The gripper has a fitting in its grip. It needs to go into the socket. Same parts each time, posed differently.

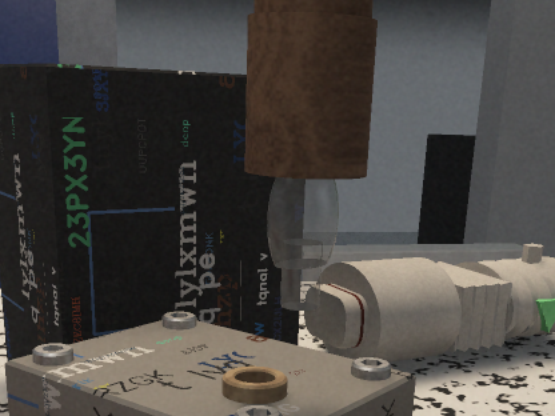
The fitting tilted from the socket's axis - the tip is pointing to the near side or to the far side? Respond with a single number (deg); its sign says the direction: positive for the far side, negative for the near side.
0
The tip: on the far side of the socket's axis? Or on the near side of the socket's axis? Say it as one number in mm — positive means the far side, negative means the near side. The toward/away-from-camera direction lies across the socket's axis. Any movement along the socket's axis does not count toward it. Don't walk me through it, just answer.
-2.1
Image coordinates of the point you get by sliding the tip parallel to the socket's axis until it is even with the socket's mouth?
(296, 381)
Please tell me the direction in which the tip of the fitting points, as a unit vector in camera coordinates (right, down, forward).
[-0.04, 0.94, 0.35]

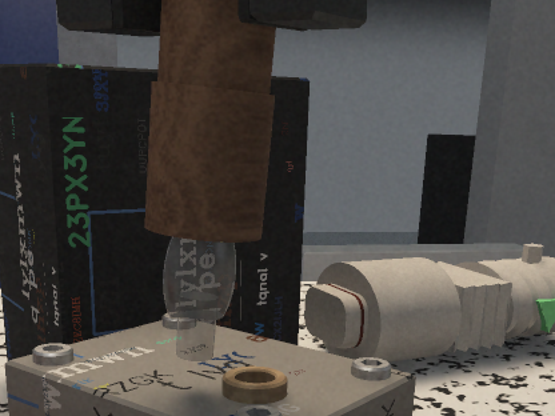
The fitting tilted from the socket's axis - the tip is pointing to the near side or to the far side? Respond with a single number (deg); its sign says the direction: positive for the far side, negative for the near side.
-1
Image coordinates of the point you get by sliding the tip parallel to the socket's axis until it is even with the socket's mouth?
(194, 373)
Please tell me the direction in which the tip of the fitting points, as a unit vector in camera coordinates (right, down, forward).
[-0.11, 0.94, 0.33]

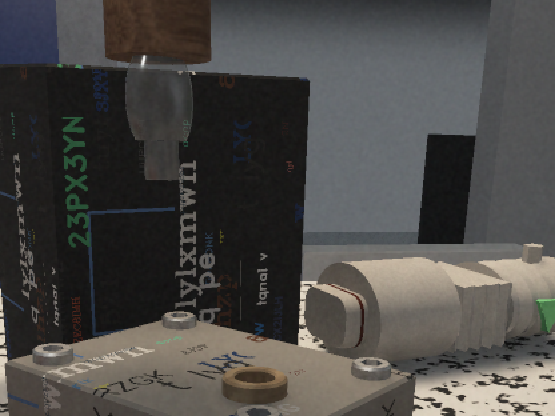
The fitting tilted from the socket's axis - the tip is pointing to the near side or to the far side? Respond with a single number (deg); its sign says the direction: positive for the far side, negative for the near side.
-4
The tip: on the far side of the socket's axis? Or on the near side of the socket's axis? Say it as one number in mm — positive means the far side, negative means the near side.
23.0
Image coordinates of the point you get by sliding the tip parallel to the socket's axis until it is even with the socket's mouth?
(164, 332)
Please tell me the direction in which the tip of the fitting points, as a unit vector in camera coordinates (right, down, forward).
[-0.01, 0.96, 0.28]

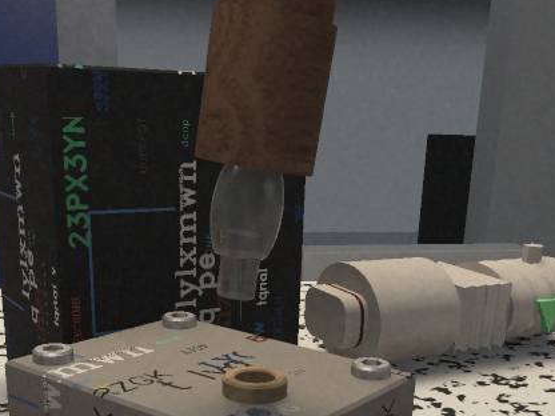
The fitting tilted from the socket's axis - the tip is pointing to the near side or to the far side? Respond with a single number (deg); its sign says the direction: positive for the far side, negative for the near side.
-2
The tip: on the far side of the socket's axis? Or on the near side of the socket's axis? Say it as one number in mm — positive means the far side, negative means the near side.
0.3
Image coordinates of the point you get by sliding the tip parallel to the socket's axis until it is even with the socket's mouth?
(233, 374)
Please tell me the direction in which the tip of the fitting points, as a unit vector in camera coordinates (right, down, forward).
[-0.16, 0.93, 0.32]

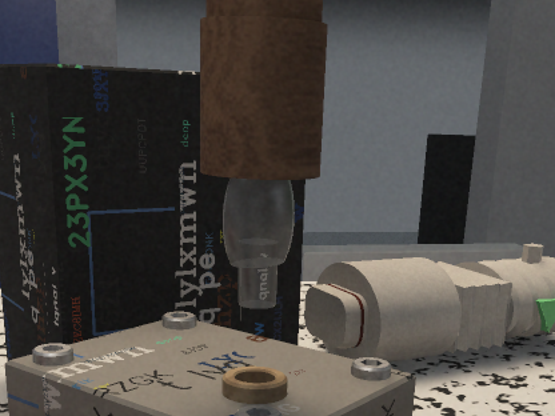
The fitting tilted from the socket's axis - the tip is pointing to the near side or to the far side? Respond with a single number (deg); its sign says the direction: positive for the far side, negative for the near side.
0
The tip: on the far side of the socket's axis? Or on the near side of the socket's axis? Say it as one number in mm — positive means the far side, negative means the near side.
0.0
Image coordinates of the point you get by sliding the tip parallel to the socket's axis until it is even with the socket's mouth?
(255, 375)
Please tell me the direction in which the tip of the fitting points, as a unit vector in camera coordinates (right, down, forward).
[-0.04, 0.94, 0.35]

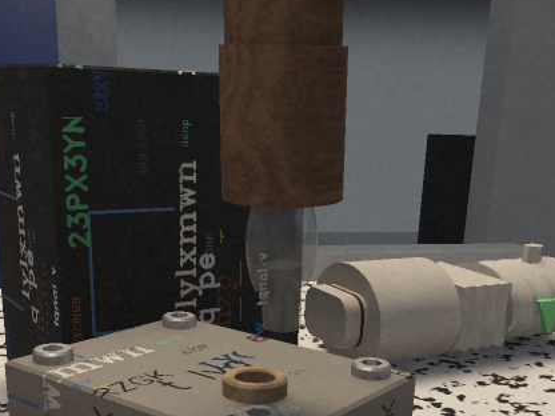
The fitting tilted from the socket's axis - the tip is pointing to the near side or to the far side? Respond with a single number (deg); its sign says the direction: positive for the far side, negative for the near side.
2
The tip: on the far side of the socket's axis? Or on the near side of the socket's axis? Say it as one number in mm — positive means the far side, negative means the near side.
-1.7
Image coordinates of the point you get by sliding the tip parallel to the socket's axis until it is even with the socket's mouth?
(279, 380)
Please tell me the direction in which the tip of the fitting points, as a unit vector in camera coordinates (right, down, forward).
[-0.01, 0.92, 0.39]

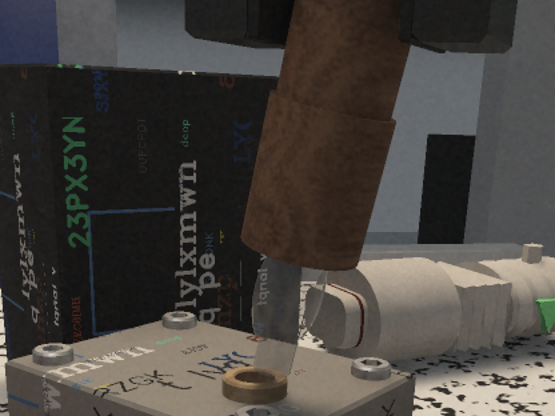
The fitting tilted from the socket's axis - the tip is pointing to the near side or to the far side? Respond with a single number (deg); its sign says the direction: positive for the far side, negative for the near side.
5
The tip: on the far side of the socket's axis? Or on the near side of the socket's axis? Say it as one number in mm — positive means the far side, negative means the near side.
-3.0
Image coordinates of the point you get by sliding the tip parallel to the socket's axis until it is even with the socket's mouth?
(271, 382)
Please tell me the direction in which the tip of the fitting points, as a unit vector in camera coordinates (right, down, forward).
[-0.22, 0.88, 0.42]

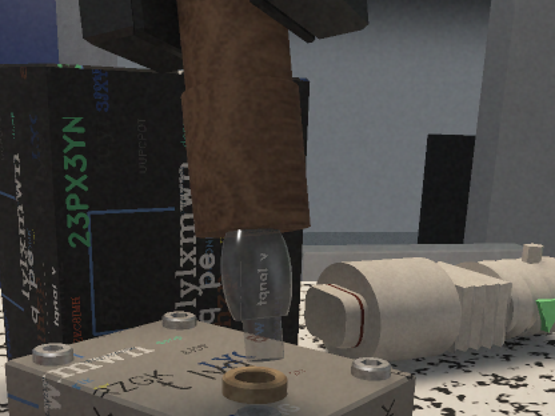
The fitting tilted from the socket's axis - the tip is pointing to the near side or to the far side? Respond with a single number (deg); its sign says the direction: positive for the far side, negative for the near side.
-13
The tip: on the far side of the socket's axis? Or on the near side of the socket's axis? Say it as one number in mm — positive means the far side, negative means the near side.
-3.2
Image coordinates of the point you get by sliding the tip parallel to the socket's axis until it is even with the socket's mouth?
(264, 383)
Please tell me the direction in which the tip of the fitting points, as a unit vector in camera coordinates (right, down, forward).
[0.09, 0.99, 0.13]
